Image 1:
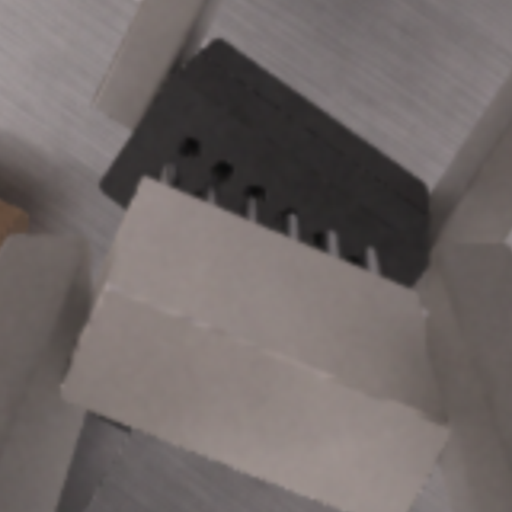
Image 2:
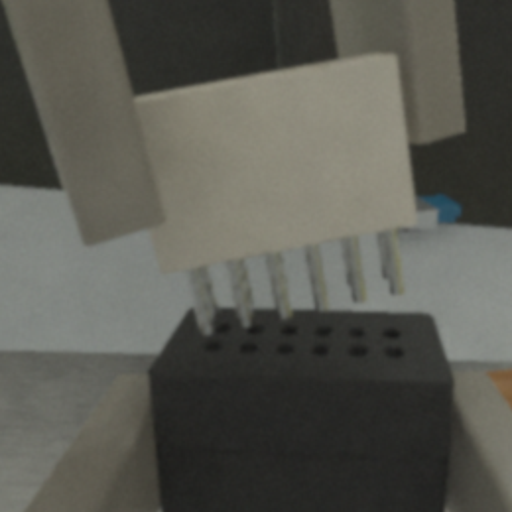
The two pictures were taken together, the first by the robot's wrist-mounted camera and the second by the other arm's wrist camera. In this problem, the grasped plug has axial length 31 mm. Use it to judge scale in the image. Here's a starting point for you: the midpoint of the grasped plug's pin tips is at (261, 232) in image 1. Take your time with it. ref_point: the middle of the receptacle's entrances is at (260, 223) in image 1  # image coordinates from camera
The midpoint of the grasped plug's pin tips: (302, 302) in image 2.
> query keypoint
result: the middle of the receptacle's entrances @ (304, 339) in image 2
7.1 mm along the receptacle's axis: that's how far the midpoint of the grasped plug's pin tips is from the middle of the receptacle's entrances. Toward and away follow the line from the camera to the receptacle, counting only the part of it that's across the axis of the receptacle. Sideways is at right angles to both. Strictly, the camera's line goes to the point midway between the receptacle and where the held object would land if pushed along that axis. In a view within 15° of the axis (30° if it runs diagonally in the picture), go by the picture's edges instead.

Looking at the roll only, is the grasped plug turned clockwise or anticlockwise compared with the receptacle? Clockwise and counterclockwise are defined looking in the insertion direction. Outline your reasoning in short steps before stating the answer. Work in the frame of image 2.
Across its leading end, its midline runs from (210, 320) to (393, 283)
Matched to the receptacle, that would run from (213, 313) to (395, 290)
So it's rolled about 9° anticlockwise
=> anticlockwise
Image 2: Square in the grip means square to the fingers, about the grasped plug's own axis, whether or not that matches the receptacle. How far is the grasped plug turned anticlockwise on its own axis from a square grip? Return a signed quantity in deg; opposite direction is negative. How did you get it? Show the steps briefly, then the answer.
Across its leading end, its midline runs from (210, 320) to (393, 283)
Square in the fingers, that would run from (214, 339) to (378, 270)
So it's rolled about 23° clockwise
=> -23
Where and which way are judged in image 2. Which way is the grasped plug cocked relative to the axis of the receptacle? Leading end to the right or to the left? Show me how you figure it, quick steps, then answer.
Leading end at (302, 302)
30 mm back along its center line: (257, 81)
If it were straight, that would be at (300, 76)
The difference has a component of 42.0 px to the left
At about 8.26 px/mm, that's 42.0 / 8.26 = 5.1 mm
Its back end leans asin(5.1 / 30) = 10° that way, so its leading end points to the right
=> right
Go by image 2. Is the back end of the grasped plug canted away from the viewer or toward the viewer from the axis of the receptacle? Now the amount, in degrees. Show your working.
If it were straight, the grasped plug would be seen about 64° from end-on
It's seen about 63° from end-on
Its back end leans 64 - 63 = 1° toward the viewer, so its leading end points away from the viewer
=> toward, 1°
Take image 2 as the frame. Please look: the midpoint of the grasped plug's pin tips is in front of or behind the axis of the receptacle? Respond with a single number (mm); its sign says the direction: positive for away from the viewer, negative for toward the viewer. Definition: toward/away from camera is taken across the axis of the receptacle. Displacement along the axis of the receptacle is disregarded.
-2.5
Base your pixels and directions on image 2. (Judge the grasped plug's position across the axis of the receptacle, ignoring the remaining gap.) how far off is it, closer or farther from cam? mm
closer, 2.5 mm
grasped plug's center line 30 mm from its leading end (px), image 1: (256, 409)
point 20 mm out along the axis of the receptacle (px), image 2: (302, 205)
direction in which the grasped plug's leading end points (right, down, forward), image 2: [0.17, 0.94, 0.28]
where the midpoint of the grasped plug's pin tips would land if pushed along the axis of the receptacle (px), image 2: (302, 348)
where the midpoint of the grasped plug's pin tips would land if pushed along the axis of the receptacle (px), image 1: (271, 207)
